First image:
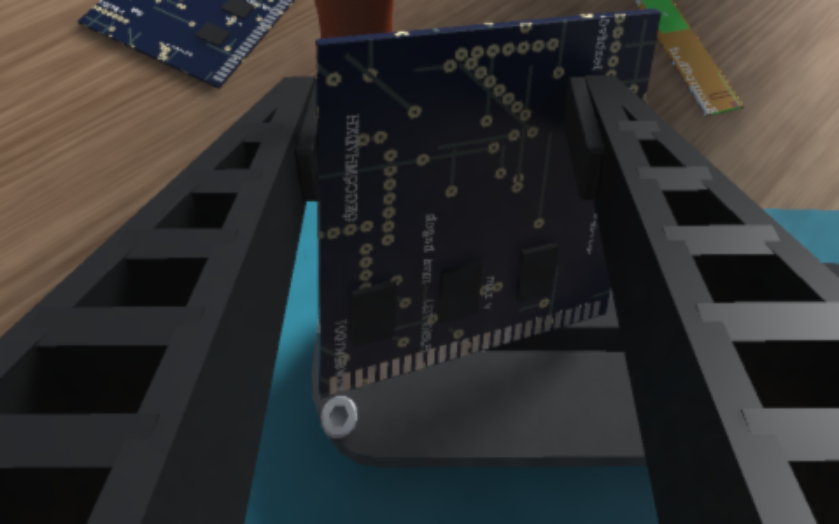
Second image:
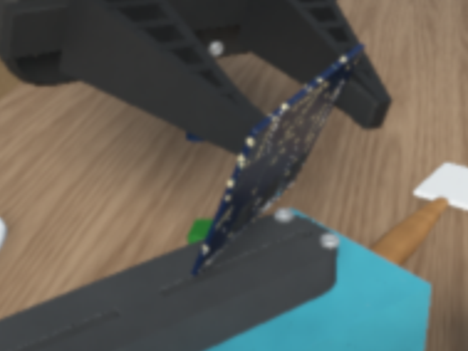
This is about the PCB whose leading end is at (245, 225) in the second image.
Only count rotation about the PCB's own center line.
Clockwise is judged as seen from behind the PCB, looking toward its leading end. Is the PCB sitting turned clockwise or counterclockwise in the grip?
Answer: Counterclockwise
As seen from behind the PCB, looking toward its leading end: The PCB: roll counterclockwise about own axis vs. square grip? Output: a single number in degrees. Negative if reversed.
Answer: 21.3
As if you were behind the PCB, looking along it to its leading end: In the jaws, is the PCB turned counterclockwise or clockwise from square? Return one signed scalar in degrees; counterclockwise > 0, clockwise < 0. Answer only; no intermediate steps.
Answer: 21.3
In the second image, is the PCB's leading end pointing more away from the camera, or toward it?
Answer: Away
